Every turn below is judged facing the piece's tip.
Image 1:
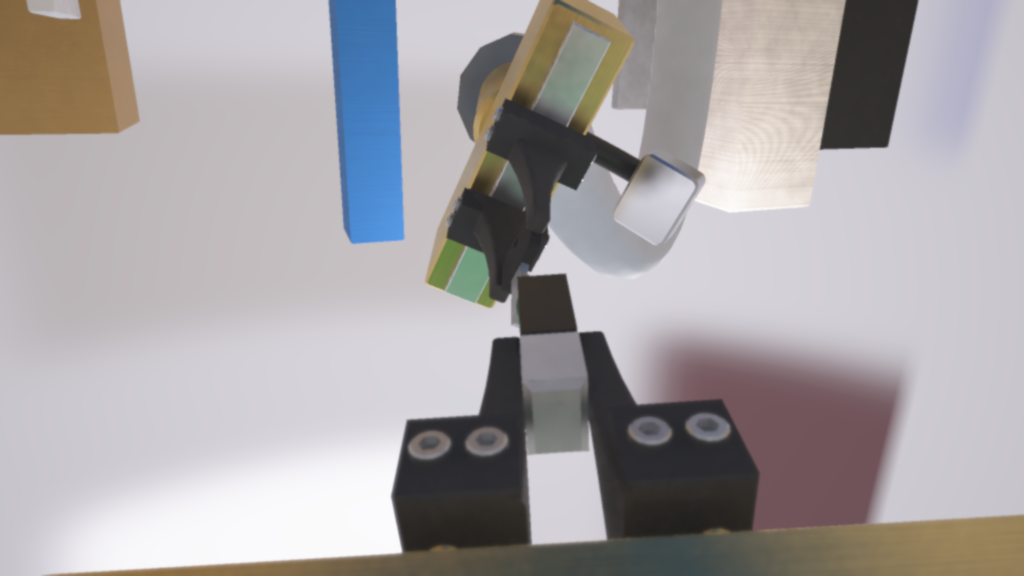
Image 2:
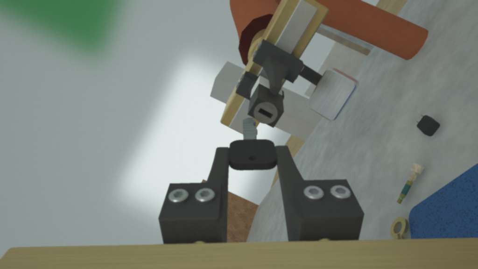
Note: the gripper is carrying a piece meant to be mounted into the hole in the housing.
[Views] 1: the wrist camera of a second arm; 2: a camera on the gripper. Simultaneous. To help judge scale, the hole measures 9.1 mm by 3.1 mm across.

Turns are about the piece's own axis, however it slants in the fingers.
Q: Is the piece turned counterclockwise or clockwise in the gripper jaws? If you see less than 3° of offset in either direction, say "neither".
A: neither
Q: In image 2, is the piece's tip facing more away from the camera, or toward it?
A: away
